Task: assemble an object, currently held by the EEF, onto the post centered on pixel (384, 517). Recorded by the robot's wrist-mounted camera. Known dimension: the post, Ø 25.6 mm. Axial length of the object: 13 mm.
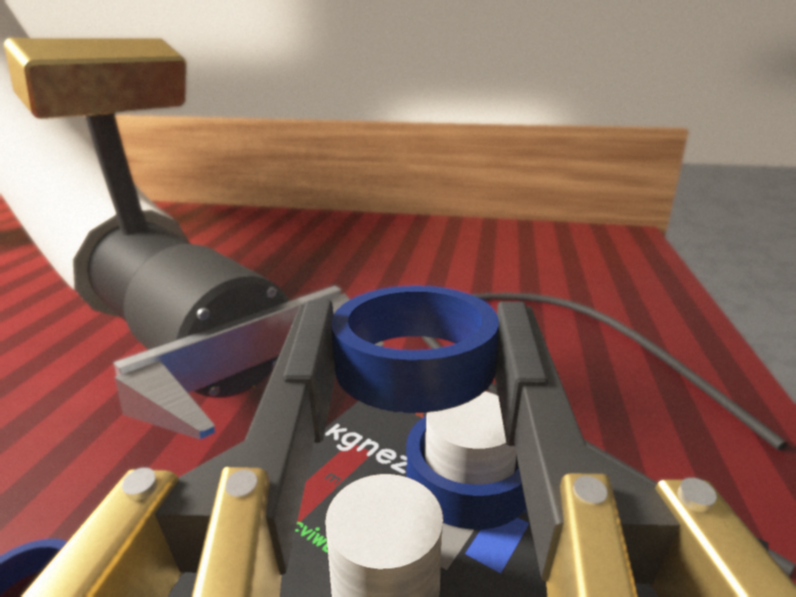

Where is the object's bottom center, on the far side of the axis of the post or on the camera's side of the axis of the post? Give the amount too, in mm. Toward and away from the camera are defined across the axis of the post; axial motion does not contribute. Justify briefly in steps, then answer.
Bottom at [415, 366], post at [384, 517]
Gap along the axis ≈ 26.3 mm
Pushed straight on, it lands at [414, 453]
Its miss has a component of 62.7 px away from the camera
Scale that way ≈ 3.13 px/mm
Offset = 62.7 / 3.13 = 20.0 mm
So: 20.0 mm to the far side
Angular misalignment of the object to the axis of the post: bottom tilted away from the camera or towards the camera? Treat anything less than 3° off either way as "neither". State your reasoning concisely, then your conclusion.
Bottom at [415, 366]
10 mm back along its center line: [414, 328]
If it were straight, that would be at [415, 328]
The difference has a component of 0.7 px away from the camera
At about 2.15 px/mm, that's 0.7 / 2.15 = 0.3 mm
Its top leans asin(0.3 / 10) = 2° that way, so its bottom points towards the camera
So: neither
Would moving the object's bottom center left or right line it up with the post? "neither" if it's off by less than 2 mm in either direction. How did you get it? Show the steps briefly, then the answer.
Bottom at [415, 366], post at [384, 517]
Gap along the axis ≈ 26.3 mm
Pushed straight on, it lands at [414, 453]
Its miss has a component of 29.8 px right
Scale that way ≈ 4.21 px/mm
Offset = 29.8 / 4.21 = 7.1 mm
So: Left
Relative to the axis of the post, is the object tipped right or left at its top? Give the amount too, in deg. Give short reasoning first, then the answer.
Bottom at [415, 366]
10 mm back along its center line: [414, 328]
If it were straight, that would be at [415, 328]
The difference has a component of 0.8 px left
At about 4.44 px/mm, that's 0.8 / 4.44 = 0.2 mm
Its top leans asin(0.2 / 10) = 1° that way, so its bottom points right
So: 1° left
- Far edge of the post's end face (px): [385, 474]
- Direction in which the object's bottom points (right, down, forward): [0.02, 0.91, 0.40]
